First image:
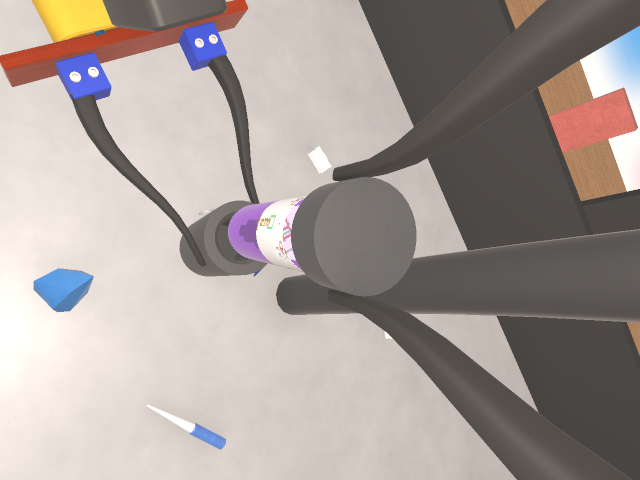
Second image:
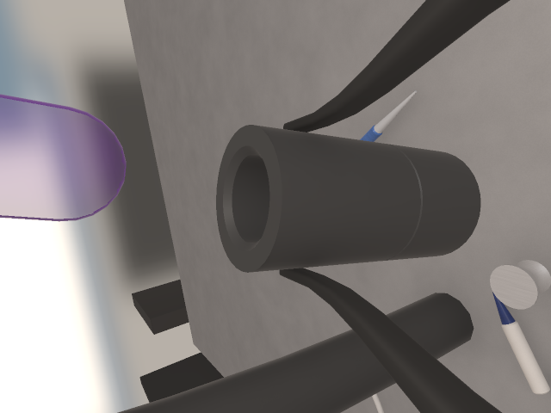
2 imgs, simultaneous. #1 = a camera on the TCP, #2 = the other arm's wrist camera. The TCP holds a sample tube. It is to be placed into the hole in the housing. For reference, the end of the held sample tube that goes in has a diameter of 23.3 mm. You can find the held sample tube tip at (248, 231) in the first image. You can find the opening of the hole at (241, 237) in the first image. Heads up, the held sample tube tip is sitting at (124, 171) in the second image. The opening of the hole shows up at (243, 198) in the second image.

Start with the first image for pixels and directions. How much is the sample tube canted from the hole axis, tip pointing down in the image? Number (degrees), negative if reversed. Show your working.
Tip at (248, 231)
50 mm back along its center line: (288, 233)
If it were straight, that would be at (292, 216)
The difference has a component of 14.5 px down in the image
At about 2.91 px/mm, that's 14.5 / 2.91 = 5.0 mm
Its back end leans asin(5.0 / 50) = 6° that way, so its tip points up in the image
Answer: -6
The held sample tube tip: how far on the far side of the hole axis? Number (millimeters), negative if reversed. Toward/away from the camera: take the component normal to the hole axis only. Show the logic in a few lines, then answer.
The first image: tip at (248, 231), hole at (241, 237)
The second image: tip at (124, 171), hole at (243, 198)
Let g be the gap along the axis, d the offset away from the first image's camera, and s the offset downward in the first image
s ≈ -1.7 mm
In the first image it looks 3.6 mm out along the axis: 0.3 g + 0.96 d + 0.01 s = 3.6
In the second image it looks 25.9 mm out along the axis: 0.9 g + 0.07 d + 0.43 s = 25.9
Solving: g = 30.0 mm, d = -5.6 mm
Answer: -5.6
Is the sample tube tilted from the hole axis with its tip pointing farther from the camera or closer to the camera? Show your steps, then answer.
Tip at (248, 231)
50 mm back along its center line: (288, 233)
If it were straight, that would be at (292, 216)
The difference has a component of 8.1 px closer to the camera
At about 2.66 px/mm, that's 8.1 / 2.66 = 3.0 mm
Its back end leans asin(3.0 / 50) = 3° that way, so its tip points farther from the camera
Answer: Farther
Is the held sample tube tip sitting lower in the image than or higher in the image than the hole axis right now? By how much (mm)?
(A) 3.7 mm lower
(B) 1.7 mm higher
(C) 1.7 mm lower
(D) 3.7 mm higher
B
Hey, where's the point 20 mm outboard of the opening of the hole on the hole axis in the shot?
(253, 233)
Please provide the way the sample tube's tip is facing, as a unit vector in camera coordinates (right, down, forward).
[-0.42, -0.03, 0.91]
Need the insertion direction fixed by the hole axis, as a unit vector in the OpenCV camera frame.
[-0.45, 0.08, 0.89]
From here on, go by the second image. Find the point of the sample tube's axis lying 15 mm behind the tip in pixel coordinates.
(44, 162)
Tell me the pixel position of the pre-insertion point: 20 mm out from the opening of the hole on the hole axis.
(167, 196)
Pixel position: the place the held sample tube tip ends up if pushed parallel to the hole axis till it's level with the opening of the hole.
(248, 179)
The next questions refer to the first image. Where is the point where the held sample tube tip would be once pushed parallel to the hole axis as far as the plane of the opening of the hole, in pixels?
(230, 237)
